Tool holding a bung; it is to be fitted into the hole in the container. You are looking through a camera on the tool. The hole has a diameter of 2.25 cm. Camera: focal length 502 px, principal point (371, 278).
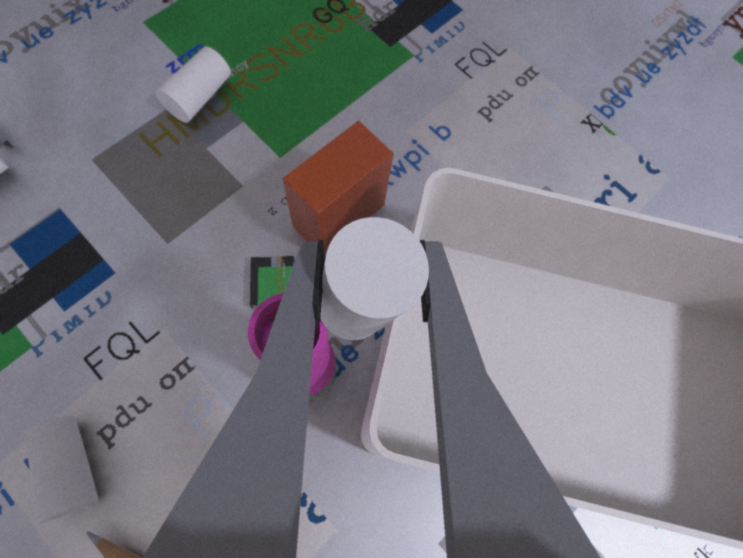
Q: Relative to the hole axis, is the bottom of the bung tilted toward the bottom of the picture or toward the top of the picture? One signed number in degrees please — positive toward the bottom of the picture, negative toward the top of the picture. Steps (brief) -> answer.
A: Bottom at (352, 305)
30 mm back along its center line: (369, 278)
If it were straight, that would be at (355, 272)
The difference has a component of 5.4 px toward the bottom of the picture
At about 3.92 px/mm, that's 5.4 / 3.92 = 1.4 mm
Its top leans asin(1.4 / 30) = 3° that way, so its bottom points toward the top of the picture
So: -3
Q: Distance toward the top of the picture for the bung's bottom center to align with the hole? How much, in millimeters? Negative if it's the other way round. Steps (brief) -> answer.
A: Bottom at (352, 305), hole at (287, 330)
Gap along the axis ≈ 26.1 mm
Pushed straight in, it lands at (350, 325)
Its miss has a component of 5.3 px toward the top of the picture
Scale that way ≈ 2.84 px/mm
Offset = 5.3 / 2.84 = 1.9 mm
So: -1.9
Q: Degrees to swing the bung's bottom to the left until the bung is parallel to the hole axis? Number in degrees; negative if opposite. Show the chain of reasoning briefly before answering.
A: Bottom at (352, 305)
30 mm back along its center line: (369, 278)
If it were straight, that would be at (355, 272)
The difference has a component of 14.4 px to the right
At about 4.13 px/mm, that's 14.4 / 4.13 = 3.5 mm
Its top leans asin(3.5 / 30) = 7° that way, so its bottom points to the left
So: -7
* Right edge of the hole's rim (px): (320, 330)
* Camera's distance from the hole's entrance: 17.6 cm
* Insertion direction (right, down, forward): [-0.06, 0.32, 0.95]
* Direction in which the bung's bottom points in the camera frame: [-0.18, 0.27, 0.95]
